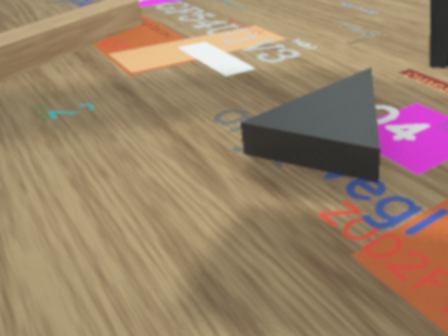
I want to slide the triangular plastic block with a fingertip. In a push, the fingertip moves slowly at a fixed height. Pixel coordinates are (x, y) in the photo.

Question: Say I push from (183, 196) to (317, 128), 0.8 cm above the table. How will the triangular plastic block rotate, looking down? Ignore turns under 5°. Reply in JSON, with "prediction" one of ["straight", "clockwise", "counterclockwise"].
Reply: {"prediction": "straight"}
